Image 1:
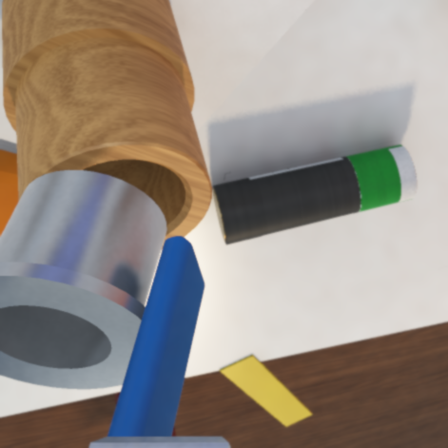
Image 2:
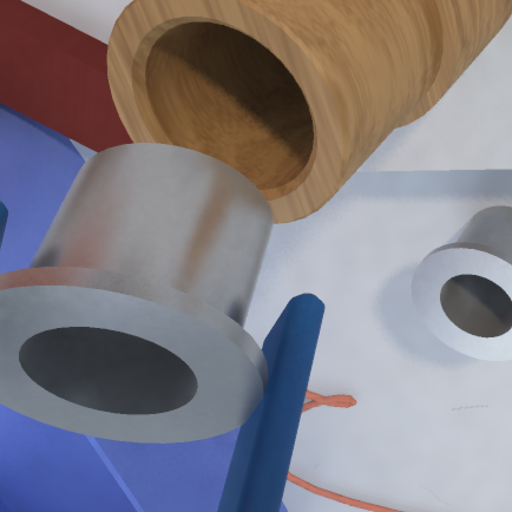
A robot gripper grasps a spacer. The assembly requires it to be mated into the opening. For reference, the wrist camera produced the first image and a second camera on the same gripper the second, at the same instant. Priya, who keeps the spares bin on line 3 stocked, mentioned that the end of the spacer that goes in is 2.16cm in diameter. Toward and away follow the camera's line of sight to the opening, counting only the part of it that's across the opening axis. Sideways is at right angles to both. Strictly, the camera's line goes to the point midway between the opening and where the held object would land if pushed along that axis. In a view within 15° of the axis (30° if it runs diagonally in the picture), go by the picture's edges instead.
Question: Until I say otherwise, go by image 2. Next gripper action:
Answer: Tilt the spacer's tail end 21.4° toward the top of the picture and 2.6° to the far side, pivoting on its leading end. Move the spacer 0.50 cm toward the top of the picture and 0.75 cm to the near side. Then guide it straight in.
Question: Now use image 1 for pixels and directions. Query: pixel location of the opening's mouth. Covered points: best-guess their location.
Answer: (121, 208)
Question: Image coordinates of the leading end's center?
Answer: (95, 218)
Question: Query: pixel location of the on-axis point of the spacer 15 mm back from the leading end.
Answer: (63, 300)
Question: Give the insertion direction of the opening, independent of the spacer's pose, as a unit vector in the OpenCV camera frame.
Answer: [-0.36, -0.71, 0.61]
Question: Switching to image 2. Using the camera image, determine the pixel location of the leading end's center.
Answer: (176, 209)
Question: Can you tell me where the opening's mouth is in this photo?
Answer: (223, 113)
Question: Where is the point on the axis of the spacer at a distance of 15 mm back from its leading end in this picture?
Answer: (131, 320)
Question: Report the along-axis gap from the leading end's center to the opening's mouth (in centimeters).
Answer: 0.80
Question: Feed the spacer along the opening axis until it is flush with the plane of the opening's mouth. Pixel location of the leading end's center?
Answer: (218, 173)
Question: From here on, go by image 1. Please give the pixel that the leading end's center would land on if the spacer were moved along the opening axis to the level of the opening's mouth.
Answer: (91, 180)
